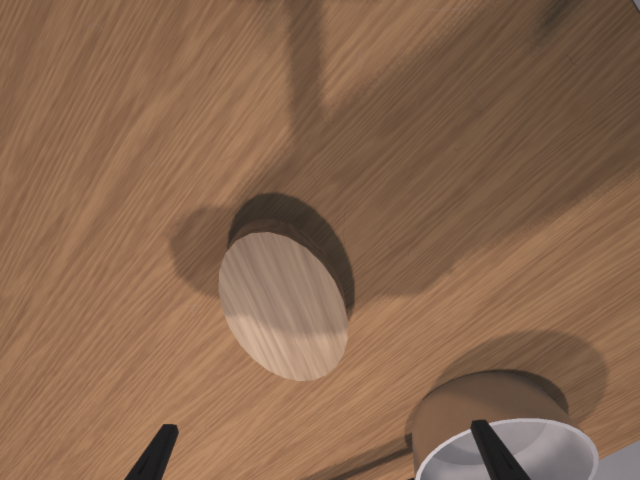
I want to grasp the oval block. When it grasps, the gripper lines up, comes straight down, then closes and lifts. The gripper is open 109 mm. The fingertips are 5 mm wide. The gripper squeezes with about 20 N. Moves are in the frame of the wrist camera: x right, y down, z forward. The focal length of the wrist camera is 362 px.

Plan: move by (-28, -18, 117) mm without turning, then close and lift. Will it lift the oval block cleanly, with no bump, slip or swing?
Yes.
